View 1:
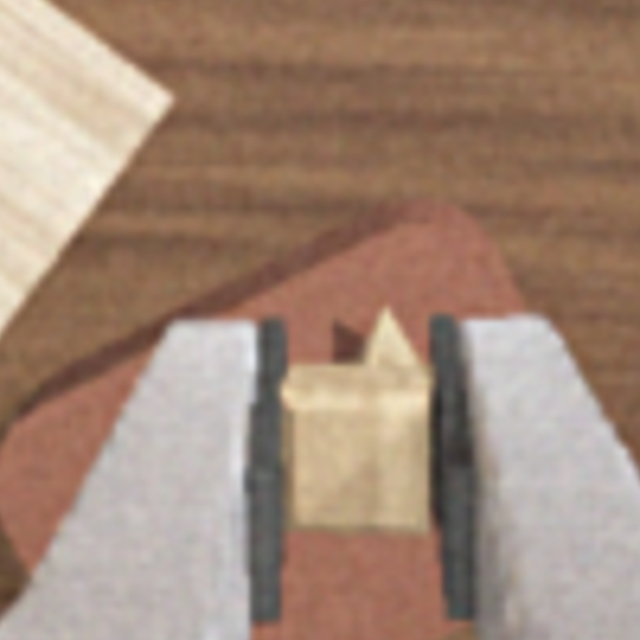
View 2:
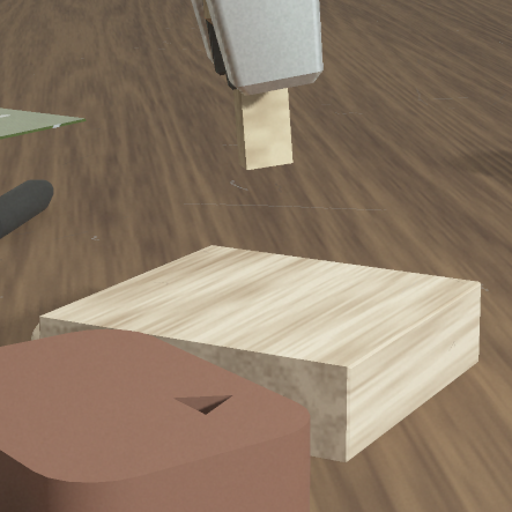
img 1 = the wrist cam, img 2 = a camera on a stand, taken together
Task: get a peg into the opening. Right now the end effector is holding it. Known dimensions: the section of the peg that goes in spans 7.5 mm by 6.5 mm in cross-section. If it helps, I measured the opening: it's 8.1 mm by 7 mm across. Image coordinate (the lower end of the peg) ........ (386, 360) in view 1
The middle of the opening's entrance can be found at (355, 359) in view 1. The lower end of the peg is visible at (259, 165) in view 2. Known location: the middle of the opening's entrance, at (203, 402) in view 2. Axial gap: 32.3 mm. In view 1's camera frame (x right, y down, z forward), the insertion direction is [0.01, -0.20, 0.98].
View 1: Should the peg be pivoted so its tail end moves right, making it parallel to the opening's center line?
Yes
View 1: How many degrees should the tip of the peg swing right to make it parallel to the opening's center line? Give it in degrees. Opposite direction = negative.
-6
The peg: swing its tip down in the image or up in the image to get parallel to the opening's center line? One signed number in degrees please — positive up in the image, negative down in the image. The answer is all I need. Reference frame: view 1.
-3
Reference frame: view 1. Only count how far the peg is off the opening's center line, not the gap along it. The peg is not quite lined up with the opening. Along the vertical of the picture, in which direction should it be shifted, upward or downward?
Downward
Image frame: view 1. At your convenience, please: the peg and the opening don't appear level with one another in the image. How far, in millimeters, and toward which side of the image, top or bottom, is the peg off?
Toward the top, 7 mm
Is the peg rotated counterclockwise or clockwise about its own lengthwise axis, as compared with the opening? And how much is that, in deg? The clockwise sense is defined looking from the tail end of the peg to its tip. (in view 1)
Clockwise, 26 deg
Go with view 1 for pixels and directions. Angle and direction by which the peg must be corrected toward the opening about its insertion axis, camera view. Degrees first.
26° counterclockwise
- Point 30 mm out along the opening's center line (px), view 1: (356, 439)
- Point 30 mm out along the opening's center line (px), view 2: (201, 181)
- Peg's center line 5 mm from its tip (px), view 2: (256, 126)
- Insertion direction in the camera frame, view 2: [-0.03, 0.98, 0.21]
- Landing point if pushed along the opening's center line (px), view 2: (259, 405)
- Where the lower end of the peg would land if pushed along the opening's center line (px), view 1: (380, 286)
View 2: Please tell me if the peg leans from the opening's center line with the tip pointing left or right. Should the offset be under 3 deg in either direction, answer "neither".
Right
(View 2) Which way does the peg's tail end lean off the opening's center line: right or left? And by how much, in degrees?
Left, 4 deg
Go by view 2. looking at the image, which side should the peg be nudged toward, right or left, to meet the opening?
left
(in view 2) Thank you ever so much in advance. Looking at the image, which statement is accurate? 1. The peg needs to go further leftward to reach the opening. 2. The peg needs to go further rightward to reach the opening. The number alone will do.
1
